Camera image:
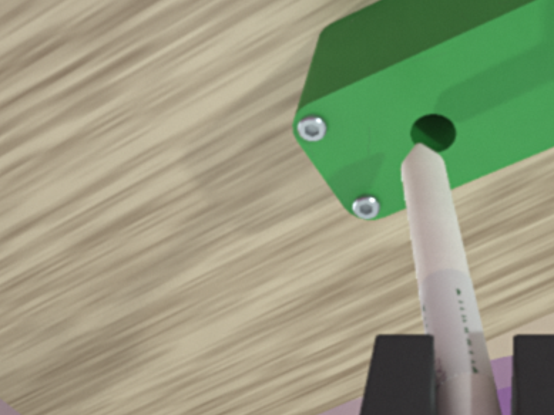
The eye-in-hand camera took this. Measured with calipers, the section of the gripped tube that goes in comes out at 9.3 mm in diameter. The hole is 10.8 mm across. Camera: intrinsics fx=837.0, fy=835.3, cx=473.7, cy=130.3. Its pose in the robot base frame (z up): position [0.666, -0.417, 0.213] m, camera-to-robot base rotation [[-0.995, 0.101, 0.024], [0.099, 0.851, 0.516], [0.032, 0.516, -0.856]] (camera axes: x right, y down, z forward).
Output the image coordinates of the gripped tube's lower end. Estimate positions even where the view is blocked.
[419, 148]
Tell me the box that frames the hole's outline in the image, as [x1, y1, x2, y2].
[410, 113, 456, 152]
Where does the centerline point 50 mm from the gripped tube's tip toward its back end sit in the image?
[447, 300]
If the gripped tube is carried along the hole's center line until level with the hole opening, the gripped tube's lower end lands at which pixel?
[420, 124]
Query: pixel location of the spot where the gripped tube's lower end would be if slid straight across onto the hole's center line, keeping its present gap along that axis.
[432, 157]
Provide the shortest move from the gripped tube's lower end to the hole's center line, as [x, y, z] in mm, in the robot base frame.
[-2.7, 2.9, 0.0]
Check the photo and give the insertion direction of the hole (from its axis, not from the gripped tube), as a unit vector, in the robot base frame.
[0.00, 0.00, -1.00]
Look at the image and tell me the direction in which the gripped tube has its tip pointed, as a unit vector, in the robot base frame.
[0.12, 0.00, -0.99]
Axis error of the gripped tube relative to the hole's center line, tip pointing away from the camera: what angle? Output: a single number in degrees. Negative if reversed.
1
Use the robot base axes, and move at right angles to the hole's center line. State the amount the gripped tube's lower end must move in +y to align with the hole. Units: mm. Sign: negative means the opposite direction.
3
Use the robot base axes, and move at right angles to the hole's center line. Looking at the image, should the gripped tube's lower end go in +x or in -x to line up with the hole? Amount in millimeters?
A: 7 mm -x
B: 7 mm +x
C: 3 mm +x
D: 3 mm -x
D
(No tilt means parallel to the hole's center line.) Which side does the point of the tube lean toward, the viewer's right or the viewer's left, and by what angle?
The viewer's left, 7°
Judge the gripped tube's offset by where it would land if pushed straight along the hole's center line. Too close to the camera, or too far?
Too close.
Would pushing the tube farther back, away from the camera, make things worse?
No
